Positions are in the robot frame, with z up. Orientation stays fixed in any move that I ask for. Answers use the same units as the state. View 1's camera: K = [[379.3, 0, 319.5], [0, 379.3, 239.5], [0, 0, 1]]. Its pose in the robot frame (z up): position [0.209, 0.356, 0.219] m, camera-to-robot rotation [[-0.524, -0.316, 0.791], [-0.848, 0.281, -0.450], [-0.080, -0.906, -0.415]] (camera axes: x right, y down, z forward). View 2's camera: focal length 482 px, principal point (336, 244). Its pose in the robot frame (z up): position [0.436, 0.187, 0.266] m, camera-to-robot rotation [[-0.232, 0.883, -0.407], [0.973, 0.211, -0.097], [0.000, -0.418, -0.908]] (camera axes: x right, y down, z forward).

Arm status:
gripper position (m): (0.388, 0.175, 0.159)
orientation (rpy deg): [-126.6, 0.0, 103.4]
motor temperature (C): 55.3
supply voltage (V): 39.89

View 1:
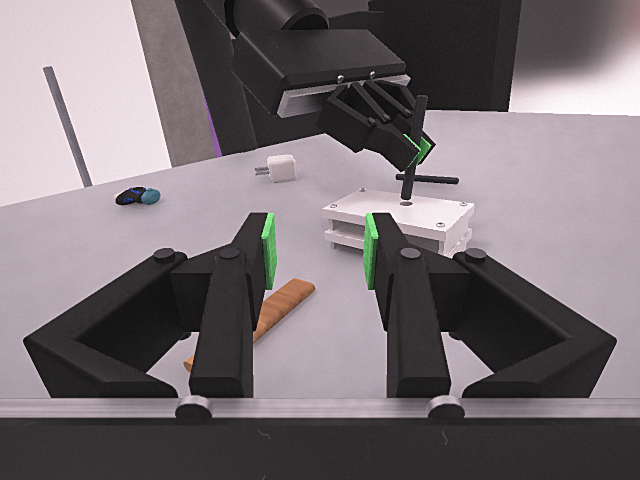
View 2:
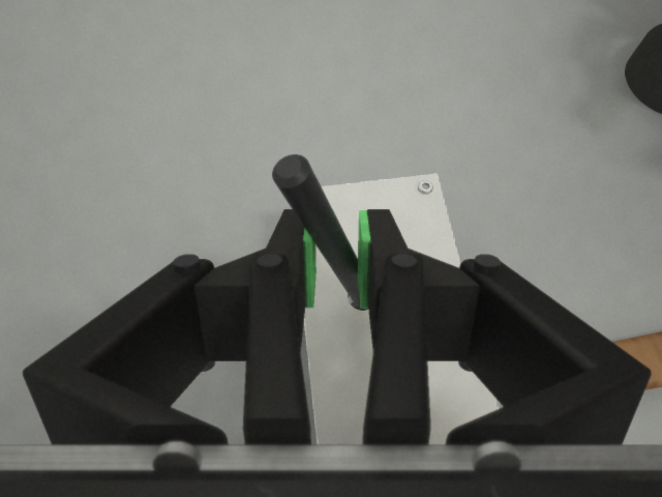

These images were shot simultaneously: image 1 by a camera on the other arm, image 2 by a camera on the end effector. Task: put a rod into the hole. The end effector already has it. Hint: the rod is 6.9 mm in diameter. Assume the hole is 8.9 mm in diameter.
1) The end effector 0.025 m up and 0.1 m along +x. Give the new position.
(0.488, 0.175, 0.184)
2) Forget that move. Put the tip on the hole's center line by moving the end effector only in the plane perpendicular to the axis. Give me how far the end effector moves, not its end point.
(-0.001, 0.000, 0.000)
